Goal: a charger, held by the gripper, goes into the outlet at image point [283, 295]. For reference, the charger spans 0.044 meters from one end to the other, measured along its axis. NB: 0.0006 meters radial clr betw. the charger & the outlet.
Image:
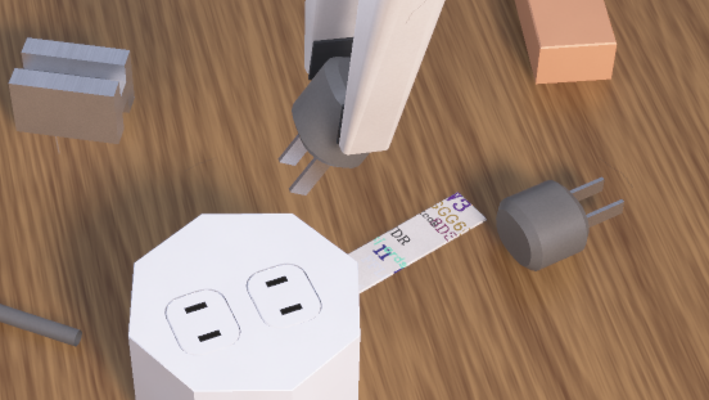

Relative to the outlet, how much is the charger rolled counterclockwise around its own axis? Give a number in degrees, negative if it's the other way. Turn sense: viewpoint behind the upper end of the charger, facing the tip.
-6
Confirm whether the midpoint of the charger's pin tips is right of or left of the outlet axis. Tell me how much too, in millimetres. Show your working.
Tip at (291, 177), outlet at (283, 295)
Gap along the axis ≈ 42.1 mm
Pushed straight in, it lands at (292, 263)
Its miss has a component of 8.9 px right
Scale that way ≈ 3.01 px/mm
Offset = 8.9 / 3.01 = 3.0 mm
=> 3.0 mm right
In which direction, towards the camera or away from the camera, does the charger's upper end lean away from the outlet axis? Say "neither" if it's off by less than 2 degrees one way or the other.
Away
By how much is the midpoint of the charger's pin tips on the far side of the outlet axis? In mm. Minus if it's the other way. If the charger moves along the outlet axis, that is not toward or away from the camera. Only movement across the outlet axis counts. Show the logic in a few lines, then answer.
Tip at (291, 177), outlet at (283, 295)
Gap along the axis ≈ 42.1 mm
Pushed straight in, it lands at (292, 263)
Its miss has a component of 31.9 px away from the camera
Scale that way ≈ 2.32 px/mm
Offset = 31.9 / 2.32 = 13.8 mm
=> 13.8
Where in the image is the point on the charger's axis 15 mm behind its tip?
(316, 147)
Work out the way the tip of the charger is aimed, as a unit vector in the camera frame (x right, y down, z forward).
[-0.53, 0.64, 0.56]
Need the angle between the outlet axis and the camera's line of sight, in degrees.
39
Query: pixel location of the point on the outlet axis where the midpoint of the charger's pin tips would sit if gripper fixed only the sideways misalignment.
(282, 210)
